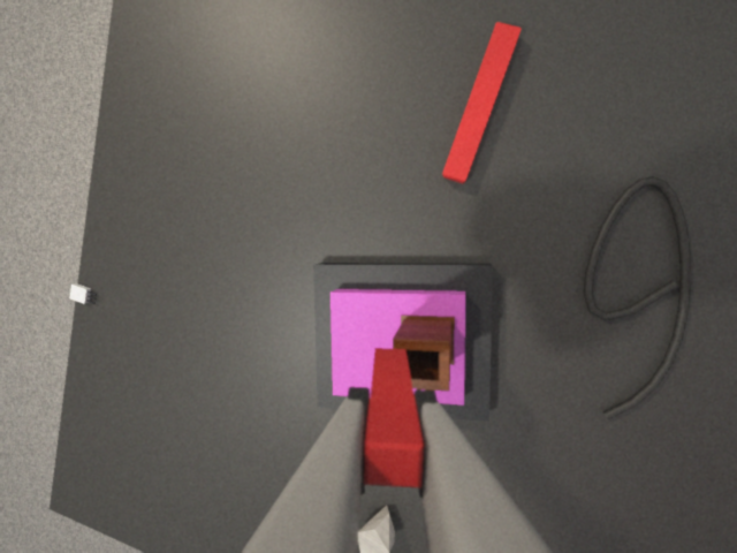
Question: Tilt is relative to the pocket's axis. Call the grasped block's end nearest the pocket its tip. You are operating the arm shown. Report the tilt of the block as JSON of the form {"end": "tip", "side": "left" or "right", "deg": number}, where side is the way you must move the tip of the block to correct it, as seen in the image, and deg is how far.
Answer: {"end": "tip", "side": "right", "deg": 9}

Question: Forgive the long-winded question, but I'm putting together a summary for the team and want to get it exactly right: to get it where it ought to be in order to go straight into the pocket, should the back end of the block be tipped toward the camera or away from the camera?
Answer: Away

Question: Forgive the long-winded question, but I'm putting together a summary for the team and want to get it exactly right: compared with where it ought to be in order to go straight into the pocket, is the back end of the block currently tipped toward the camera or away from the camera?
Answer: Toward

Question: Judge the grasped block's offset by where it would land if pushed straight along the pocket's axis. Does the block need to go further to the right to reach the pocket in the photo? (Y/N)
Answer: Y

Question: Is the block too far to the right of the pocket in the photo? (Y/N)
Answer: N
